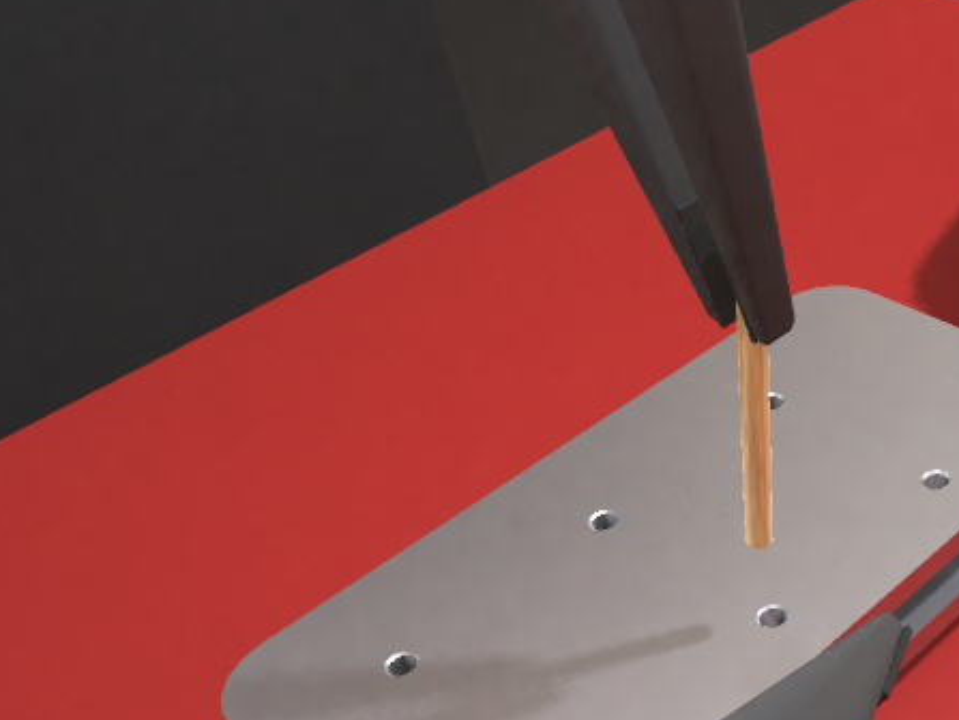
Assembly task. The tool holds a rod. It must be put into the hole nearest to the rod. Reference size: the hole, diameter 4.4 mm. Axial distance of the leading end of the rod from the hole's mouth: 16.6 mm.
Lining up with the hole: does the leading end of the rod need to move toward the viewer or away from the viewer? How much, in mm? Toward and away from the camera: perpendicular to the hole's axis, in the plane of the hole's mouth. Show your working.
Leading end at (759, 539), hole at (772, 615)
Gap along the axis ≈ 16.6 mm
Pushed straight in, it lands at (776, 616)
Its miss has a component of 1.2 px toward the viewer
Scale that way ≈ 4.36 px/mm
Offset = 1.2 / 4.36 = 0.3 mm
Answer: 0.3 mm away
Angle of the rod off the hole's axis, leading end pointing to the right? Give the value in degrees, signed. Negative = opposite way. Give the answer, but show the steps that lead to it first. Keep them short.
Leading end at (759, 539)
30 mm back along its center line: (754, 380)
If it were straight, that would be at (722, 380)
The difference has a component of 30.5 px to the right
At about 7.38 px/mm, that's 30.5 / 7.38 = 4.1 mm
Its top leans asin(4.1 / 30) = 8° that way, so its leading end points to the left
Answer: -8
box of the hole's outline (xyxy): [758, 606, 785, 625]
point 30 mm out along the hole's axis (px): (738, 471)
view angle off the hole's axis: 46°
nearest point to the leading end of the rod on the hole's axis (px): (754, 539)
